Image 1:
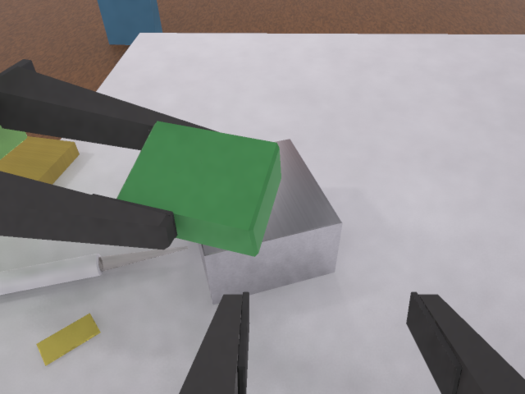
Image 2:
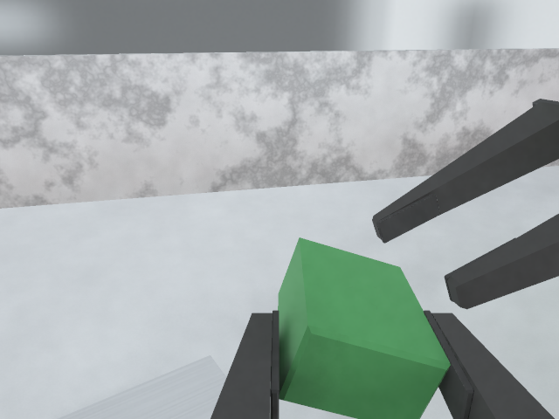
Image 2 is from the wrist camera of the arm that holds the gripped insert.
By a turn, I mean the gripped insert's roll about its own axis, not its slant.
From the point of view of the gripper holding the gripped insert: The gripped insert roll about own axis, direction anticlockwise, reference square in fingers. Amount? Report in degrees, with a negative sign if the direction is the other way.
-17.9

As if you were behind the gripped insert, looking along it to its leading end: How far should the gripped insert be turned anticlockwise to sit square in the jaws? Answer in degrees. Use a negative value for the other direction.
17.9

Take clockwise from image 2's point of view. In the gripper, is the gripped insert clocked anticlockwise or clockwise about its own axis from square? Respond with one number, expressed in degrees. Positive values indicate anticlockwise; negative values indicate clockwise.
-17.9

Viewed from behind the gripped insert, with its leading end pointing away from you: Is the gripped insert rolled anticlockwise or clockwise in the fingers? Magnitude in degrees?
17.9 deg clockwise
